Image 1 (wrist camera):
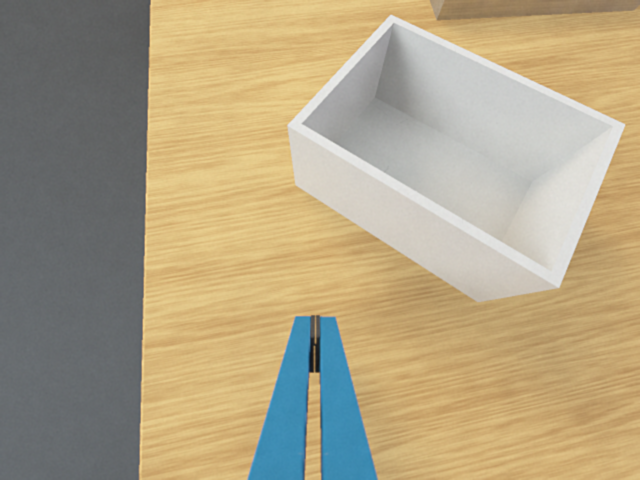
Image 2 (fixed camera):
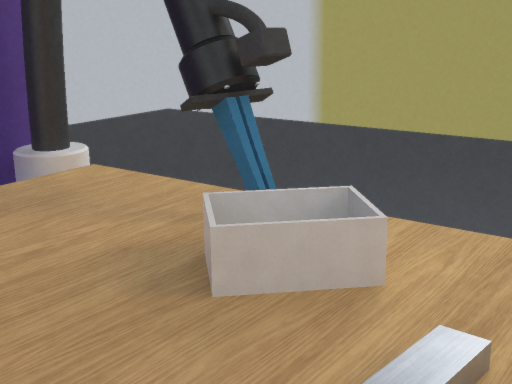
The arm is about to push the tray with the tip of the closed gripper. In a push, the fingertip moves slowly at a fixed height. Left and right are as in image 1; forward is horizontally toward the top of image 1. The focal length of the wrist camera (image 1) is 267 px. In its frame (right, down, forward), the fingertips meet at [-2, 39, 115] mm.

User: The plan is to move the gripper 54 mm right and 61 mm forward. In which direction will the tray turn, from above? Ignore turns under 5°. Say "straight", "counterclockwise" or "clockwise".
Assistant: counterclockwise

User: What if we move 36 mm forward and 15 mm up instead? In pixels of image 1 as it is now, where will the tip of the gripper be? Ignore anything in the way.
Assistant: [314, 239]

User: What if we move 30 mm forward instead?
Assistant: [315, 263]
